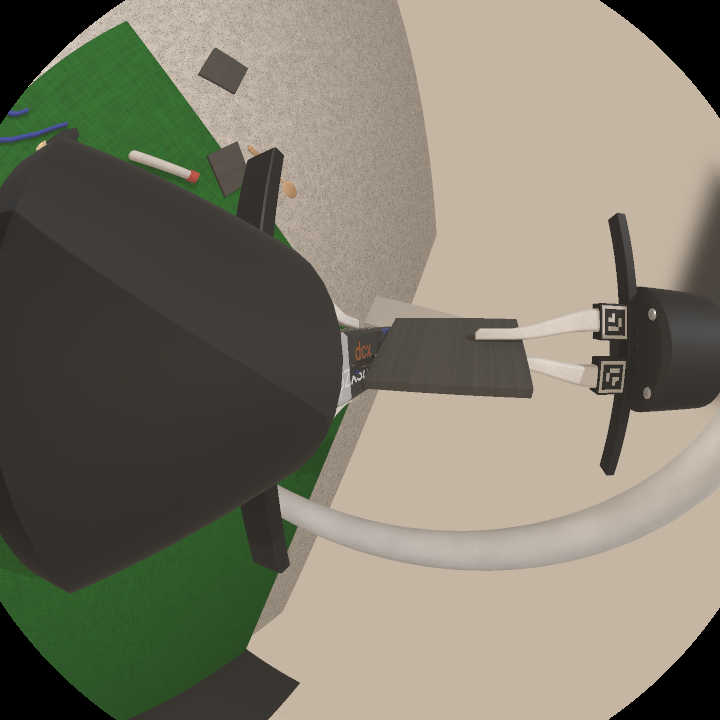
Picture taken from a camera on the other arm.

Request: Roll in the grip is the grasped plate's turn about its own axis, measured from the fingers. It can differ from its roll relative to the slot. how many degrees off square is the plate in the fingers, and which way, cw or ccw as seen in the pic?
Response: 27° ccw
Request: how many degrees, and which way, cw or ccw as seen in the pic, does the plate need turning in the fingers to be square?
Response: 27° cw
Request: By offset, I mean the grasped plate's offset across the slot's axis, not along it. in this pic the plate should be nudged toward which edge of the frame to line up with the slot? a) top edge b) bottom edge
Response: b
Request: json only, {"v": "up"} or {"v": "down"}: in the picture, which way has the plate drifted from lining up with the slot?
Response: {"v": "up"}
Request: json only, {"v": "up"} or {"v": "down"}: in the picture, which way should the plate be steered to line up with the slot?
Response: {"v": "down"}
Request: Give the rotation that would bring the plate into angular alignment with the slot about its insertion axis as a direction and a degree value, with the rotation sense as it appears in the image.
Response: clockwise 27 deg
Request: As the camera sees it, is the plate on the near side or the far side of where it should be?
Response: the far side
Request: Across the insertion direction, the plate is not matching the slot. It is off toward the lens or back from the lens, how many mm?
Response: Back from the lens, 4 mm.
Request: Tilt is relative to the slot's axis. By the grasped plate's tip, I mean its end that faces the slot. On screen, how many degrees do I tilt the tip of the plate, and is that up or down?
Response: 2°, down
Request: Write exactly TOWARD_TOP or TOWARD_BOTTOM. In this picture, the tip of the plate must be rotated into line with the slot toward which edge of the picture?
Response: TOWARD_BOTTOM
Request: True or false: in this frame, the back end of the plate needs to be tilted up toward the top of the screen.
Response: True
